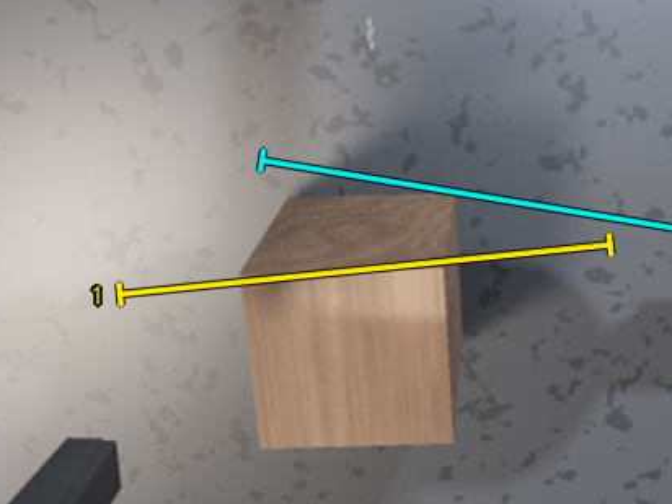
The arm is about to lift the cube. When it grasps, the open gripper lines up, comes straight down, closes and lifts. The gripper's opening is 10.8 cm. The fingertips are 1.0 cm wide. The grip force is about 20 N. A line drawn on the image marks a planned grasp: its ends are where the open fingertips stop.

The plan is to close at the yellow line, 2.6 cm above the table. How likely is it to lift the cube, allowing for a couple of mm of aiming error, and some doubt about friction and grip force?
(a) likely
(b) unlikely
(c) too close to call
a
